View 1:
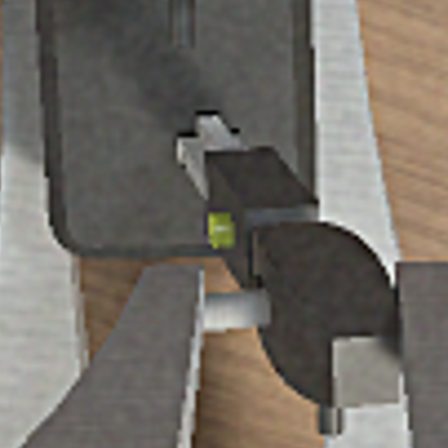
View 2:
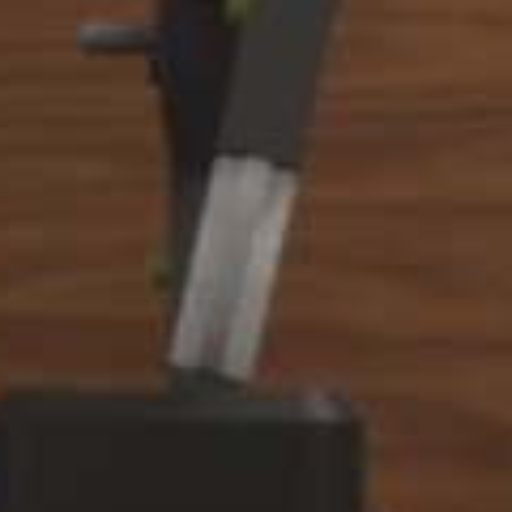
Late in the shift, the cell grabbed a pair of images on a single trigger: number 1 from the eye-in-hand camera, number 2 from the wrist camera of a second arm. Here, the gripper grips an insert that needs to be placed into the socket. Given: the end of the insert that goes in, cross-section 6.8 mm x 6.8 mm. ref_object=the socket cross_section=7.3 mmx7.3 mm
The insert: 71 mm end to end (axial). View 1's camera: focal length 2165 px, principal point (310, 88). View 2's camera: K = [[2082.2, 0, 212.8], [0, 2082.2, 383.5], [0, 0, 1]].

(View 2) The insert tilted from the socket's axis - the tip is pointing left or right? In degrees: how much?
Left, 13°

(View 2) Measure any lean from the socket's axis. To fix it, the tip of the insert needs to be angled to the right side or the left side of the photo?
It needs to be angled to the right side.

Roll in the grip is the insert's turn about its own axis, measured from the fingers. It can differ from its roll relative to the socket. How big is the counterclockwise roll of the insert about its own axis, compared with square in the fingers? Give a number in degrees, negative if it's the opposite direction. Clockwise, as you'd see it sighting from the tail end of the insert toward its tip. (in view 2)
0

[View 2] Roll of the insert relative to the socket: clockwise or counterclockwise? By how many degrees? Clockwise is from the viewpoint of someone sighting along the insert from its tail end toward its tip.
Clockwise, 1°

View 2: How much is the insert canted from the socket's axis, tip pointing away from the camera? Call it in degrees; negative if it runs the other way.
0
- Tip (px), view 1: (207, 145)
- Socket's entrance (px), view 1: (208, 141)
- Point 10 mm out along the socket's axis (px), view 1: (204, 166)
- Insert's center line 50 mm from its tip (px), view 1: (308, 288)
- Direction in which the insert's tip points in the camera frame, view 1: [-0.23, -0.23, 0.94]
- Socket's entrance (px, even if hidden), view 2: (209, 393)
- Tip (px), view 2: (209, 372)
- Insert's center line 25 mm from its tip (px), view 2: (275, 84)
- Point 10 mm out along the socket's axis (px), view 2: (209, 275)
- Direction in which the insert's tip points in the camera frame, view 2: [-0.22, 0.97, -0.03]
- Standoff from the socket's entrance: 0.18 cm
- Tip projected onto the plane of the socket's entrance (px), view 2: (209, 393)
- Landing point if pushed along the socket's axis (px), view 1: (208, 141)

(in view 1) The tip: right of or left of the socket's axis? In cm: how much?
0.00 cm

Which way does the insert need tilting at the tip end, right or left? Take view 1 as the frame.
Right

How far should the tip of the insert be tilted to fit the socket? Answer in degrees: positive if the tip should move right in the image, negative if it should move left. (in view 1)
+13°

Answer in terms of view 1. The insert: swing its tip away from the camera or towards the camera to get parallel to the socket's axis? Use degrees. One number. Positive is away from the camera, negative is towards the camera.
-2

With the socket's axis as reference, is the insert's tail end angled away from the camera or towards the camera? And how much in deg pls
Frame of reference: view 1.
Towards, 2°
